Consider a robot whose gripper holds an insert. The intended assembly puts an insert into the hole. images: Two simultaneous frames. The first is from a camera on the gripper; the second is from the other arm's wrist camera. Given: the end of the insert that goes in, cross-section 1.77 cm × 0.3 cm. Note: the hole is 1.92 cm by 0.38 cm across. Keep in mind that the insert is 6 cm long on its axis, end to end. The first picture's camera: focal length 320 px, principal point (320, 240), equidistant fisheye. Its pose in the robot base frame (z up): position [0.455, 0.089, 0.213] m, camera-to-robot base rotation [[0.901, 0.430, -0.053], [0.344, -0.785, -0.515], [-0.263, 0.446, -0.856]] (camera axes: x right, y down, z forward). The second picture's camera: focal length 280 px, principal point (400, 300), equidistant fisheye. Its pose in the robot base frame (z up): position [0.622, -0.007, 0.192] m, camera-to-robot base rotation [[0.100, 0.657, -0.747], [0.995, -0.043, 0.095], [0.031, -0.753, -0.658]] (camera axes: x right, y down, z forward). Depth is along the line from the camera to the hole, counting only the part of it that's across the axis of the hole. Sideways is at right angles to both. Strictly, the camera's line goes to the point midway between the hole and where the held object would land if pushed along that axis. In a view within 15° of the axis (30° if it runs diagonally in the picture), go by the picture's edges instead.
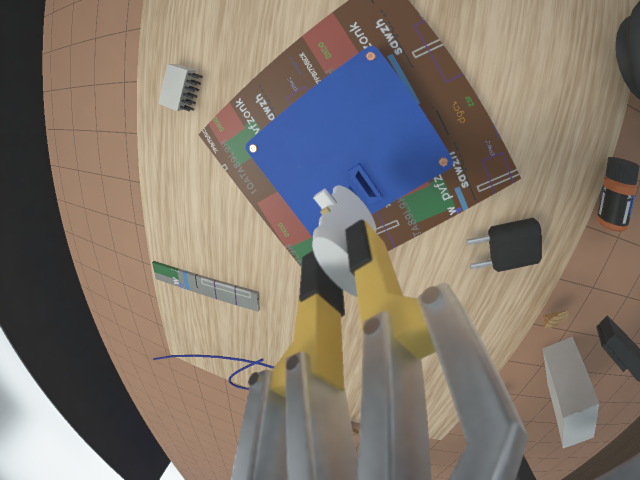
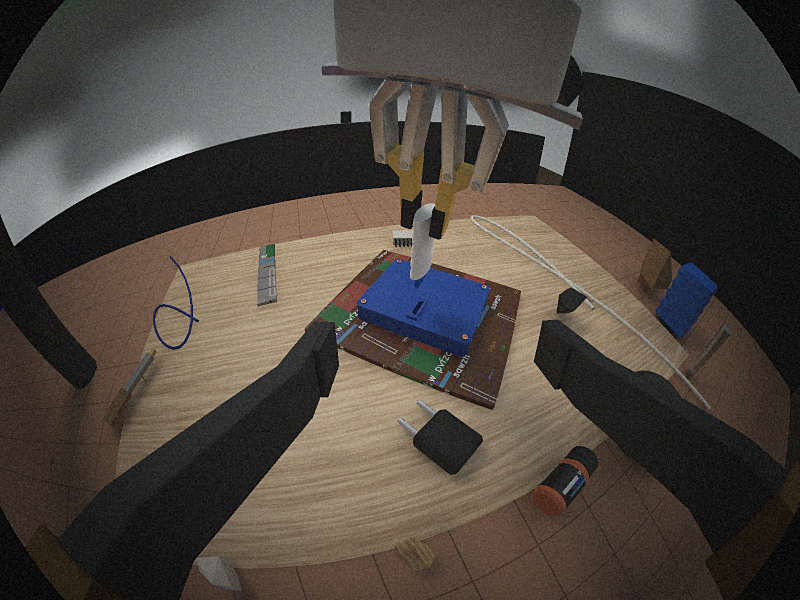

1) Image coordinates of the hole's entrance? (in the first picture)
(365, 185)

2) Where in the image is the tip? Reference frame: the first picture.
(357, 200)

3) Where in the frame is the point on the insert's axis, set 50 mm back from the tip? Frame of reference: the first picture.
(344, 253)

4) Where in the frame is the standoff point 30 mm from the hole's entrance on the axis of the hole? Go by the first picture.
(356, 203)

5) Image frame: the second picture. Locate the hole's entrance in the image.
(417, 307)

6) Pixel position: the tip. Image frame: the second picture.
(419, 282)

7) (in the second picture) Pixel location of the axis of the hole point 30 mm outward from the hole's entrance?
(420, 278)

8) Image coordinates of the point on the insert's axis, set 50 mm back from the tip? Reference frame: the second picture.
(424, 225)

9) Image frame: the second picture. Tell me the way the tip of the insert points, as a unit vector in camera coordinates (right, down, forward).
[-0.02, 0.70, 0.72]

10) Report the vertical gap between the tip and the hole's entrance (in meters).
0.0260 m

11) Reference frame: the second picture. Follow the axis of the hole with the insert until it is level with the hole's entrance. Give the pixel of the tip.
(417, 307)

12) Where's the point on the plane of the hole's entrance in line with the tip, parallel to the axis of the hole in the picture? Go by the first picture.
(364, 185)

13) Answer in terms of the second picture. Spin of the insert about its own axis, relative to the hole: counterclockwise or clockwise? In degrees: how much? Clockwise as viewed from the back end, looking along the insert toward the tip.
0°

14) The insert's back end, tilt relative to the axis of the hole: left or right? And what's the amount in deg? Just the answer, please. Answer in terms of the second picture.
0°

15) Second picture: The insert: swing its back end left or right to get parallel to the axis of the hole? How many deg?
0°

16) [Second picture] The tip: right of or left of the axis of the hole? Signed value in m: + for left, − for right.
0.0001

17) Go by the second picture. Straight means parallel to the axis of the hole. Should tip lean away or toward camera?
toward

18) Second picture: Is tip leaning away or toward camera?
away
